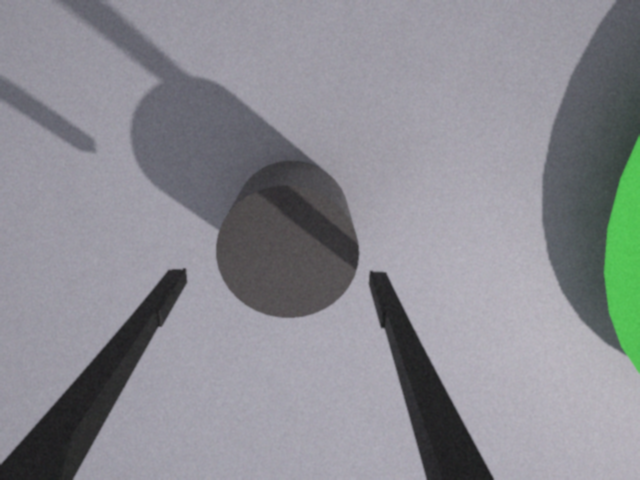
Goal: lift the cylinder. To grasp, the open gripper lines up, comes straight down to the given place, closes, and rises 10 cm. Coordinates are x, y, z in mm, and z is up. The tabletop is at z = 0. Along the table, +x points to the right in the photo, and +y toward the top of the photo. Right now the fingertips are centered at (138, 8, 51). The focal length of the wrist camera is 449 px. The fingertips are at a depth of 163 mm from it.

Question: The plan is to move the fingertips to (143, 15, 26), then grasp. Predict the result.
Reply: It's held firmly, and lifts cleanly.

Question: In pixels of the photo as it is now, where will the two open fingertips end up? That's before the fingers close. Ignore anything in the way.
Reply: (213, 232) and (374, 234)

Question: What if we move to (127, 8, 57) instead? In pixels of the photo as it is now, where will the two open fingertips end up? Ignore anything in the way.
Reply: (150, 281) and (338, 283)

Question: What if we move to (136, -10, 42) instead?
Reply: (191, 306) and (358, 308)

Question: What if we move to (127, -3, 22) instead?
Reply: (180, 270) and (333, 272)

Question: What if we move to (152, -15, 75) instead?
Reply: (218, 367) and (416, 368)

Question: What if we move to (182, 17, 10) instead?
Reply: (307, 216) and (454, 219)

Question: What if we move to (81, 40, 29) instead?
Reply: (42, 174) and (217, 177)

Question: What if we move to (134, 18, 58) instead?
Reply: (166, 258) and (360, 260)
